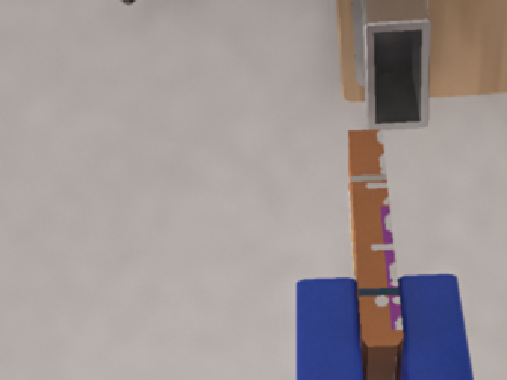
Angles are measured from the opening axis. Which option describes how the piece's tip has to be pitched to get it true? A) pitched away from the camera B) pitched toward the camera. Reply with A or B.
A
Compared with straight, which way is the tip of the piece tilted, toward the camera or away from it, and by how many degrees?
Toward the camera, 10°
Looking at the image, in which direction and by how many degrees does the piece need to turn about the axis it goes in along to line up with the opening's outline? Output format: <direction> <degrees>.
counterclockwise 2
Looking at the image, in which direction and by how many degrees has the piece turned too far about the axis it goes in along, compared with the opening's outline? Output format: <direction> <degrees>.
clockwise 2
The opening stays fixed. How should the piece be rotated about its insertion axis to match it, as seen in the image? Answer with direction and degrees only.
counterclockwise 2 degrees
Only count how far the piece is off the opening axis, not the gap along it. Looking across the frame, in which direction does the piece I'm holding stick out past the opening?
To the left.
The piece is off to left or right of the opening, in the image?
Left
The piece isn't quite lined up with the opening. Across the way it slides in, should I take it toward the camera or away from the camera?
toward
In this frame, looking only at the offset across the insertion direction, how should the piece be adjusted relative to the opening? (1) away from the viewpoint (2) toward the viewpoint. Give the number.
2
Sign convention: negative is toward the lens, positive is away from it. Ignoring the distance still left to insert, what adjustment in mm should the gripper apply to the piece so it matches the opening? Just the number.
-7.7
